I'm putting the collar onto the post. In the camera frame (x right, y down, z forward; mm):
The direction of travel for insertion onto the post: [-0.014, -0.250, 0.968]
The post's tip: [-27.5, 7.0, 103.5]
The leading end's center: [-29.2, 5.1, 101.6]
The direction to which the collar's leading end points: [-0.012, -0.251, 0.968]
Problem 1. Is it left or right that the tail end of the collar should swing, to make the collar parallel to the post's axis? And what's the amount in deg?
0 deg
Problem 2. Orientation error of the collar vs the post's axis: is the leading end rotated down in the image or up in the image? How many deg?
0 deg
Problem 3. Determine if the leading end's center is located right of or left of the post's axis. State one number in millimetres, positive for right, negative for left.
-1.8
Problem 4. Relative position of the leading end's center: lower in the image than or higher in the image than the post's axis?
Higher
